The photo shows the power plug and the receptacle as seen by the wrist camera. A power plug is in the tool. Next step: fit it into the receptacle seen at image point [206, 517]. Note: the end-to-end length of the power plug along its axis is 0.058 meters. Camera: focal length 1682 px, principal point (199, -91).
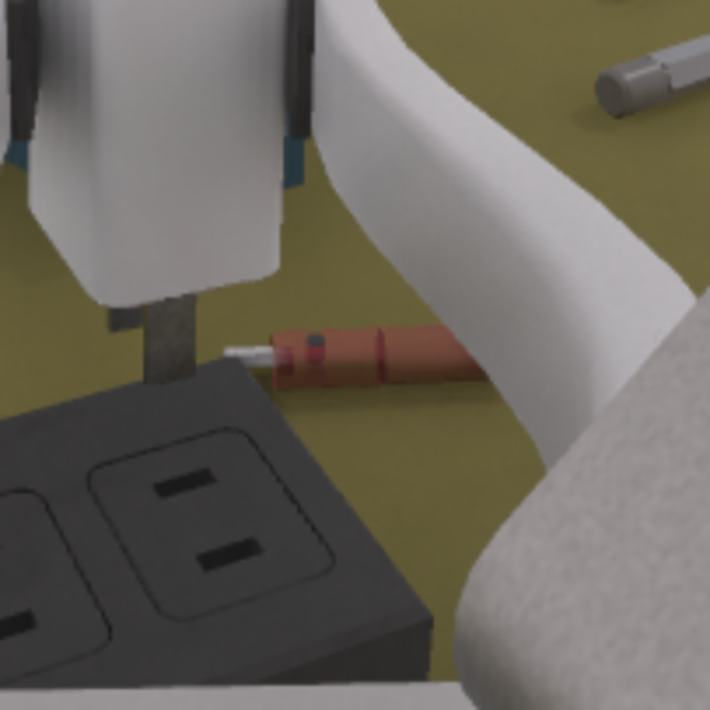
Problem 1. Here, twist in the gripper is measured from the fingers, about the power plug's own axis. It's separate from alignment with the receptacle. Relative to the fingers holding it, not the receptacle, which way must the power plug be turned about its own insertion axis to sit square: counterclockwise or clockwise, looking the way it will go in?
Clockwise
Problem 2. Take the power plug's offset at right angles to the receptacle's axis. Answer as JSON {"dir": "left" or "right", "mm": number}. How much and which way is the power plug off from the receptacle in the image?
{"dir": "left", "mm": 7}
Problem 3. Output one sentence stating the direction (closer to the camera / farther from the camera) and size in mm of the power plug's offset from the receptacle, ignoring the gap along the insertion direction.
The power plug is 19 mm farther from the camera.
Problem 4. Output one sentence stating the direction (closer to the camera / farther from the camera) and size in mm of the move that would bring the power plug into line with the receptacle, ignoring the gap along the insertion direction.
Move it 19 mm closer to the camera.
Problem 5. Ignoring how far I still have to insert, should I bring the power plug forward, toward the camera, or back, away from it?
I should bring it forward.
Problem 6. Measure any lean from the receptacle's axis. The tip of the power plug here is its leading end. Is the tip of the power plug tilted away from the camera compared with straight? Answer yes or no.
no
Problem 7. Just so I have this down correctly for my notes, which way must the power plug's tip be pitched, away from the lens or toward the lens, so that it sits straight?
Away
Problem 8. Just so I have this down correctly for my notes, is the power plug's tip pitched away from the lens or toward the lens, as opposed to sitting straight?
Toward
